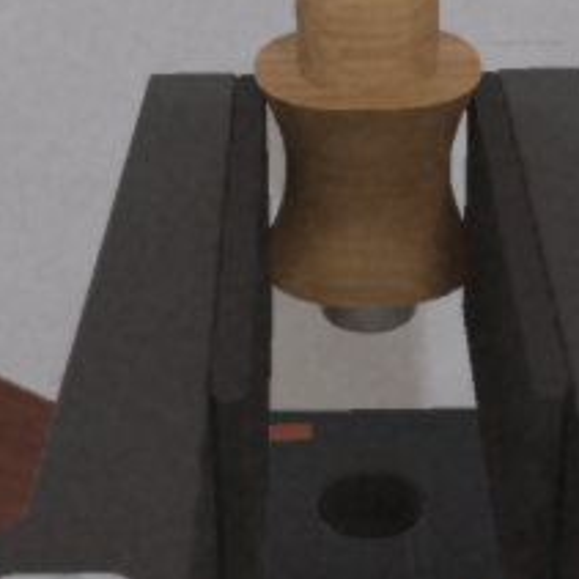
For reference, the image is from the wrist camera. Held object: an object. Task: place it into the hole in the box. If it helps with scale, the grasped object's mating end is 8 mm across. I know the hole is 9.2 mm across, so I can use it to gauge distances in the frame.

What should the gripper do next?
It's lined up and straight, so push it straight in.
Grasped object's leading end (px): (368, 307)
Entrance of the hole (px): (370, 501)
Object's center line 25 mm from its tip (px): (367, 20)
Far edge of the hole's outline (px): (370, 468)
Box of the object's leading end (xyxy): [322, 283, 415, 333]
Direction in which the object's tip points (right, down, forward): [0.02, 0.88, 0.47]
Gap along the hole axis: 20 mm
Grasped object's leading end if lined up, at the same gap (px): (369, 306)
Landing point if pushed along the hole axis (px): (369, 502)
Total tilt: 0°
